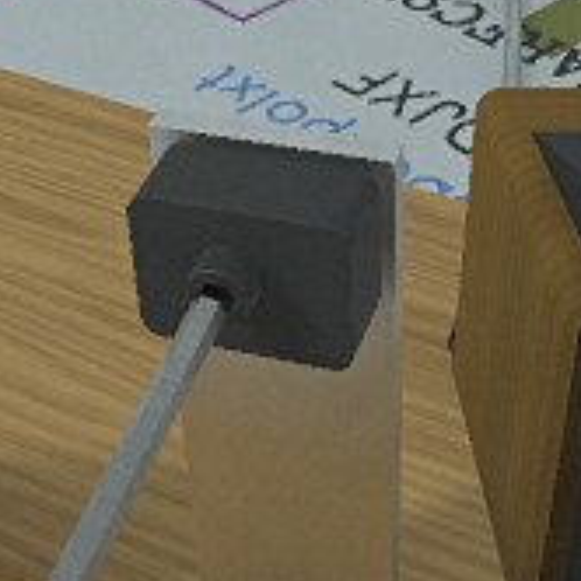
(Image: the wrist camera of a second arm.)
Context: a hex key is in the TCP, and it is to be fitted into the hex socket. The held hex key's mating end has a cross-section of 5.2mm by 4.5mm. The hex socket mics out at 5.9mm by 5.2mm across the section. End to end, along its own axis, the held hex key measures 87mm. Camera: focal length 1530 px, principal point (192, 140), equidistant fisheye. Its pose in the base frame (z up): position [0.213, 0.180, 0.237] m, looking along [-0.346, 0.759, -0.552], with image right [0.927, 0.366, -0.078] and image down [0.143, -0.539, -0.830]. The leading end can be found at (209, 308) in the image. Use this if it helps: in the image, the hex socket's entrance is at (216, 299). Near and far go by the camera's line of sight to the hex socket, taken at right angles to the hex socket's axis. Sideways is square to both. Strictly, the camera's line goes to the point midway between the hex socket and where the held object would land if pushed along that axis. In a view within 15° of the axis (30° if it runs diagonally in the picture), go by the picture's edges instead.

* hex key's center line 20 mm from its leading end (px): (157, 412)
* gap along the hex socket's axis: 2.4 mm
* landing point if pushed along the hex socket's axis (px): (215, 297)
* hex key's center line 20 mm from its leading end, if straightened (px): (155, 401)

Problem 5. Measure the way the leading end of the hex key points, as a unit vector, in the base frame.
[0.00, 0.99, 0.11]

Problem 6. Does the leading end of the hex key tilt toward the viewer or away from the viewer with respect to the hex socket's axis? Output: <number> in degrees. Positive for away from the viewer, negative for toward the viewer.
-5.5

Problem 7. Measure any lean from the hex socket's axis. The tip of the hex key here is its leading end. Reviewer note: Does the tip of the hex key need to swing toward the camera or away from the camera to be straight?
The tip needs to swing 5.5° away from the camera.

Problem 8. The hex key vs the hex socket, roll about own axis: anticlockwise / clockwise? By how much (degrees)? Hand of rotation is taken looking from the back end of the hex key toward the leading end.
Hard to tell from this view: somewhere between 35.0 degrees clockwise and 3.0 degrees clockwise. I'd look again from closer, or from another side.

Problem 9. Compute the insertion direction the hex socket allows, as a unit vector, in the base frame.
[0.00, 1.00, 0.00]
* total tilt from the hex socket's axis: 6.1 degrees
